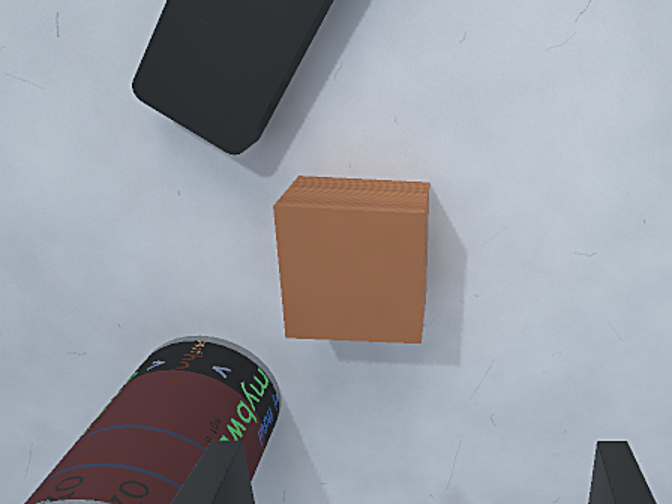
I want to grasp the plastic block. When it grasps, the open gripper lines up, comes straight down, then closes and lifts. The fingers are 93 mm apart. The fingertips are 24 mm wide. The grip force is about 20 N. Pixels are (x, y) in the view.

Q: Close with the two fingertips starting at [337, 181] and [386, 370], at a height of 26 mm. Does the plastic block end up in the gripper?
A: Yes.
